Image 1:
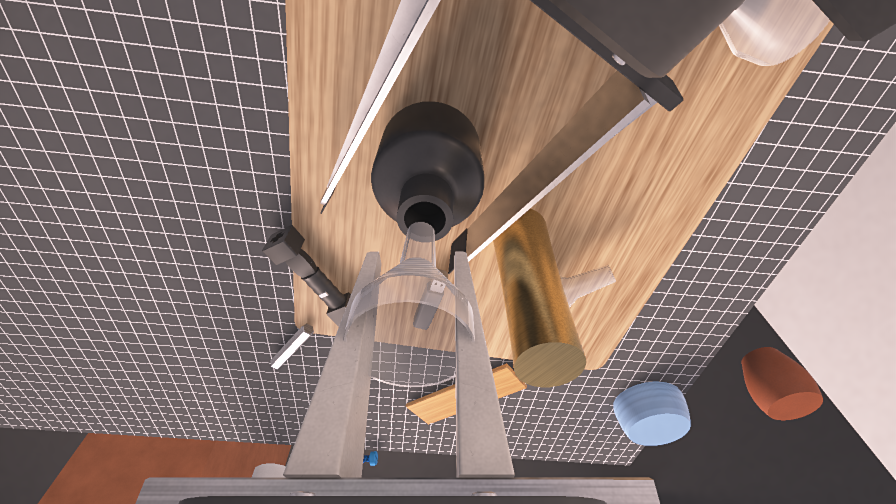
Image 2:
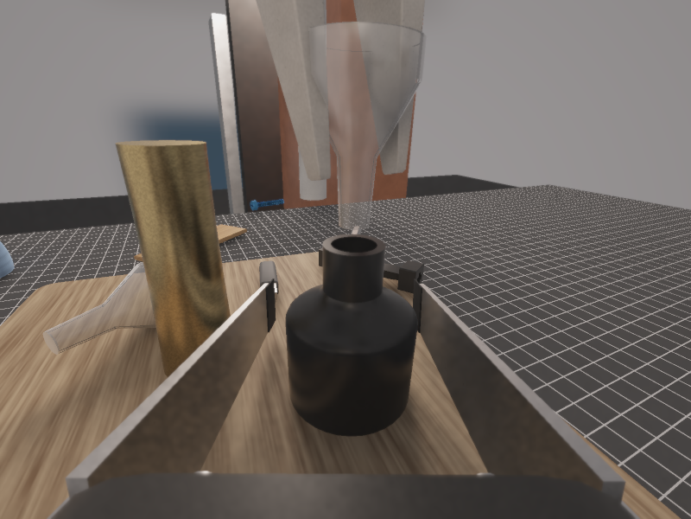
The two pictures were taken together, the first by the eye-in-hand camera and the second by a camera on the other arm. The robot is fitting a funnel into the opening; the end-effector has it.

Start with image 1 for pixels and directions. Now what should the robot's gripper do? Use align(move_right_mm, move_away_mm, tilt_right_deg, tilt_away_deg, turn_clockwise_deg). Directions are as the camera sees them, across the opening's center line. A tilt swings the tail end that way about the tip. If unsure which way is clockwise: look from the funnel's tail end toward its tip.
align(1.0, -2.4, 0, 0, 0)
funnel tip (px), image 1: (421, 233)
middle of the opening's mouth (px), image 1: (424, 219)
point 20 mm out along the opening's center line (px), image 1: (422, 252)
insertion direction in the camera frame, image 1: [0.00, -0.61, 0.79]
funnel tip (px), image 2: (353, 225)
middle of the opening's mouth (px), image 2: (354, 244)
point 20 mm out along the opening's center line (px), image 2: (356, 184)
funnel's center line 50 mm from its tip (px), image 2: (361, 54)
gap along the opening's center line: 5.8 mm
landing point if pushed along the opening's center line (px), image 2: (353, 241)
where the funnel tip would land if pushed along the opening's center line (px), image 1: (421, 224)
